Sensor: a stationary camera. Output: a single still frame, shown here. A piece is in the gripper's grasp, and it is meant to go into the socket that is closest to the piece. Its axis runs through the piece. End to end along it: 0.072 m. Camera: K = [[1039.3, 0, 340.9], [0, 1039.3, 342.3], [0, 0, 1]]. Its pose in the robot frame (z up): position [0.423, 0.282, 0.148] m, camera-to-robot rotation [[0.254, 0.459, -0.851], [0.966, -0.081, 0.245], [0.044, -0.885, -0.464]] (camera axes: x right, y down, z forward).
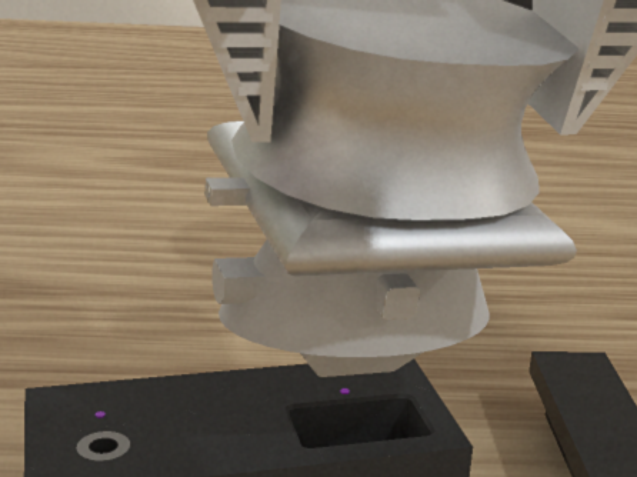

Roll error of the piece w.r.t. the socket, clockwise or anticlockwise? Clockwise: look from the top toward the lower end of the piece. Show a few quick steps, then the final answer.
Across its lower end, its midline runs from [310, 363] to [388, 357]
Matched to the socket, that would run from [309, 361] to [389, 360]
So it's rolled about 6° anticlockwise
So: anticlockwise
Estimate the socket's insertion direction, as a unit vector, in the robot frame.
[0.00, 0.00, -1.00]
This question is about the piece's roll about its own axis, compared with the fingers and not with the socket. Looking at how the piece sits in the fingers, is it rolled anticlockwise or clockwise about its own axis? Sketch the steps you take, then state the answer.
Across its lower end, its midline runs from [310, 363] to [388, 357]
Square in the fingers, that would run from [309, 360] to [389, 360]
So it's rolled about 8° anticlockwise
So: anticlockwise
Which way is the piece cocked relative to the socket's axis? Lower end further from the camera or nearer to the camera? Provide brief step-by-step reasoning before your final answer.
If it were straight, the piece would be seen about 61° from end-on
It's seen about 57° from end-on
Its top leans 61 - 57 = 4° nearer to the camera, so its lower end points further from the camera
So: further
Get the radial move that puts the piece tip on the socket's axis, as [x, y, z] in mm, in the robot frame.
[-1.1, 3.1, 0.0]
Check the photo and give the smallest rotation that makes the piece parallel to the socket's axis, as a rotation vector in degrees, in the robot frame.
[5, -6, 0]
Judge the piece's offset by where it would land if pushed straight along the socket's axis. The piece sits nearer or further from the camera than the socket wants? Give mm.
Nearer, 1.9 mm.
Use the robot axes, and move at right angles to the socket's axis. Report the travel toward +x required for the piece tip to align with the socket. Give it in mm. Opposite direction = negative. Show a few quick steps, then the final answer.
Move to the right ≈ 2.7 mm, along [0.29, 0.96, 0.00]
Move further from the camera ≈ 1.9 mm, along [-0.96, 0.29, 0.00]
x: 2.7 × 0.29 + 1.9 × -0.96 = -1.0 mm
So: -1.0
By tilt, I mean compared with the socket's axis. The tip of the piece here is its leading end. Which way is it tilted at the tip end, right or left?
left
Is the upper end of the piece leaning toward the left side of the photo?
No
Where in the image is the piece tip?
[349, 360]
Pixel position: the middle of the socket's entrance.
[359, 419]
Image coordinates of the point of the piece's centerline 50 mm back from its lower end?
[392, 134]
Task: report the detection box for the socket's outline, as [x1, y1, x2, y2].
[286, 394, 433, 447]
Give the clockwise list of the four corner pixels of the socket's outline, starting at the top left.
[286, 406], [409, 394], [433, 433], [303, 447]
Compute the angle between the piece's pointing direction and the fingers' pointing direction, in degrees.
5°
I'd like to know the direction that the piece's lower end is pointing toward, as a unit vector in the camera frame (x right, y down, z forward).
[-0.15, 0.84, 0.53]
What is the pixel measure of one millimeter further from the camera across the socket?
2.4
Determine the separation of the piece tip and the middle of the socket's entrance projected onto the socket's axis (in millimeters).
15.5 mm
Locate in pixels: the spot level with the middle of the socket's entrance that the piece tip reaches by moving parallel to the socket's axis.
[346, 423]
